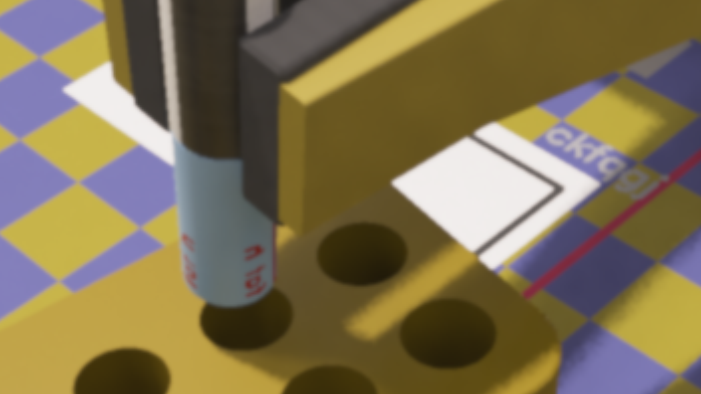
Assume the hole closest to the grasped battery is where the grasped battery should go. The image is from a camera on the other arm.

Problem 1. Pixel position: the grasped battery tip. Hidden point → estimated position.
(230, 271)
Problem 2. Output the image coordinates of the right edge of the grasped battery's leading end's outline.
(274, 266)
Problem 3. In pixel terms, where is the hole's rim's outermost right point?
(293, 308)
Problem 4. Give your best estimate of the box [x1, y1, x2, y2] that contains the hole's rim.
[199, 282, 293, 351]
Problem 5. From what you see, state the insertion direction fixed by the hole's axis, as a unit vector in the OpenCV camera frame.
[0.05, 0.62, 0.78]
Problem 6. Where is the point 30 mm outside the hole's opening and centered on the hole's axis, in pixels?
(212, 107)
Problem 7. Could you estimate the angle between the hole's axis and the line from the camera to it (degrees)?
44 degrees
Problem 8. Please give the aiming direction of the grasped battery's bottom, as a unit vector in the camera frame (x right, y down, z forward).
[-0.06, 0.53, 0.85]
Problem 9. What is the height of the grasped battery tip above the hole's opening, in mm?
8.2 mm
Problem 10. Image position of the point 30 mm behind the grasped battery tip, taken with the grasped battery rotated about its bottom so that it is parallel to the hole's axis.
(191, 43)
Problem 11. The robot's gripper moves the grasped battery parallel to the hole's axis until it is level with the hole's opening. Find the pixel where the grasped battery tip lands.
(238, 322)
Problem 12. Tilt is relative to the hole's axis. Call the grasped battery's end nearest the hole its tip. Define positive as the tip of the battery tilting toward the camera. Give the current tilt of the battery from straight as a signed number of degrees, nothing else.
-7
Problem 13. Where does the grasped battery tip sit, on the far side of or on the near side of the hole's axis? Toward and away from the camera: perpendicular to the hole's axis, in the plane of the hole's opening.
near side
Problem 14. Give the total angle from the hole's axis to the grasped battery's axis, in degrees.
9 degrees
